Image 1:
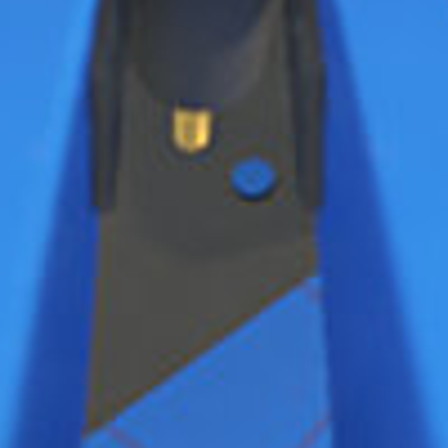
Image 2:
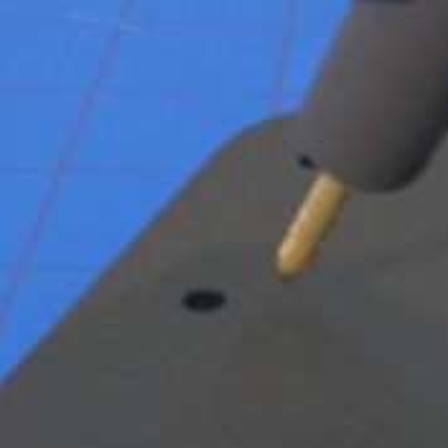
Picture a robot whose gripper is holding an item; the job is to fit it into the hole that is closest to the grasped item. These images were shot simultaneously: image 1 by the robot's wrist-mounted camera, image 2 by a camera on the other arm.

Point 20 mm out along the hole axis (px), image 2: (197, 103)
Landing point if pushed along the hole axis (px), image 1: (189, 147)
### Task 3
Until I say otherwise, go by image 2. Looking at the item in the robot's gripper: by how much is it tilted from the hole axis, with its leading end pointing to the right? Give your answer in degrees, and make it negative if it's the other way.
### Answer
-15
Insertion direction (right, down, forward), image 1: [-0.01, -0.11, 0.99]
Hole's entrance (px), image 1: (253, 180)
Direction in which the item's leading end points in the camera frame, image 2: [-0.22, 0.51, 0.83]
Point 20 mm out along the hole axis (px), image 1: (261, 237)
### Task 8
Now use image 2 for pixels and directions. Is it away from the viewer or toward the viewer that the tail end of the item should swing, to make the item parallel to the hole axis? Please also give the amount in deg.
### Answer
Away, 30 degrees
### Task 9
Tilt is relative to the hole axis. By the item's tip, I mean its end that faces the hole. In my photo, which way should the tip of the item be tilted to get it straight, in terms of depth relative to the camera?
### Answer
Toward the camera
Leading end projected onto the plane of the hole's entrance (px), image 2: (281, 296)
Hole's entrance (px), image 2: (204, 300)
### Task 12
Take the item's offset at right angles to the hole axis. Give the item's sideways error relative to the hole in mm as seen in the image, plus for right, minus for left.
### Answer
+7.2 mm
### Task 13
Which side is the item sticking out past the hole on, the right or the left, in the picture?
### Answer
right
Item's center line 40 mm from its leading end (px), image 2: (426, 21)
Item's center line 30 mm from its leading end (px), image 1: (199, 27)
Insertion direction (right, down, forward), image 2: [0.04, 0.88, 0.47]
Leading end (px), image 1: (189, 150)
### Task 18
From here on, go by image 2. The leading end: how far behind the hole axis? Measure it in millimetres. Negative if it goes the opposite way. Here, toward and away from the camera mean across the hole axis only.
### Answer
0.4
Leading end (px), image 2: (281, 284)
